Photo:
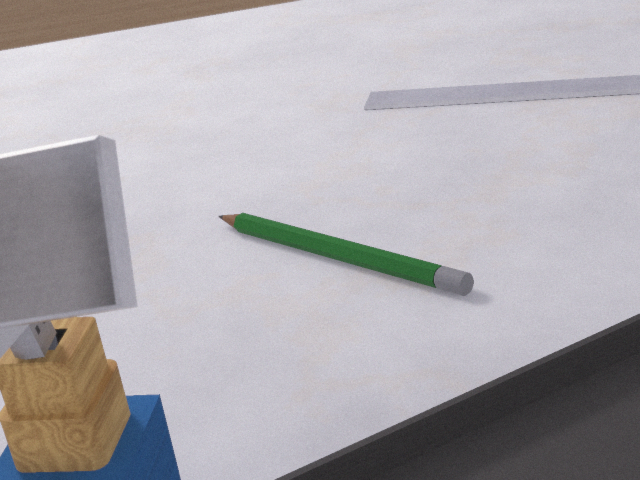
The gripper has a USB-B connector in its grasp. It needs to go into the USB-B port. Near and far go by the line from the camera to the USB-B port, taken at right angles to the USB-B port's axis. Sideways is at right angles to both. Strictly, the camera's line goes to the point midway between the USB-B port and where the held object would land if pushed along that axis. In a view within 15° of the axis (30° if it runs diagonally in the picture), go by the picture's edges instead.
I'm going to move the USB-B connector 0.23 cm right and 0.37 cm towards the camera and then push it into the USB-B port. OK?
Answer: No. That move goes the wrong way. Swing the USB-B connector's tail end 8° right, pivoting on its tip. Move the USB-B connector 0.23 cm right and 0.37 cm away from the camera. Then push it straight in.
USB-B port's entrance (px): (44, 339)
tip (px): (35, 347)
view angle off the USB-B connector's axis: 60°
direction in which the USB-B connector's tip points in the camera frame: [0.26, 0.82, 0.52]
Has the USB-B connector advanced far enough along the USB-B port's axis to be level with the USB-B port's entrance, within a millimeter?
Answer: yes
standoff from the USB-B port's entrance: 0.08 cm
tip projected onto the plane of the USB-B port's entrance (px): (36, 350)
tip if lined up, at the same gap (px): (43, 336)
